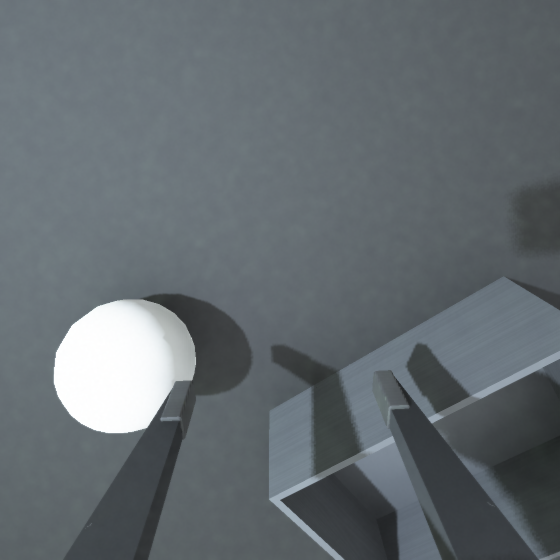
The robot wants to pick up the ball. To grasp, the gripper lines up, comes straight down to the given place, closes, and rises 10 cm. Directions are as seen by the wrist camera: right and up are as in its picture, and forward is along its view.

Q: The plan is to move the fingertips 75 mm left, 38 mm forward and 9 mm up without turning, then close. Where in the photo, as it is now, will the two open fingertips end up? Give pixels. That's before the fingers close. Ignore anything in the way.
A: [70, 350] and [212, 343]

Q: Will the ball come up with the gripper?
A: Yes.
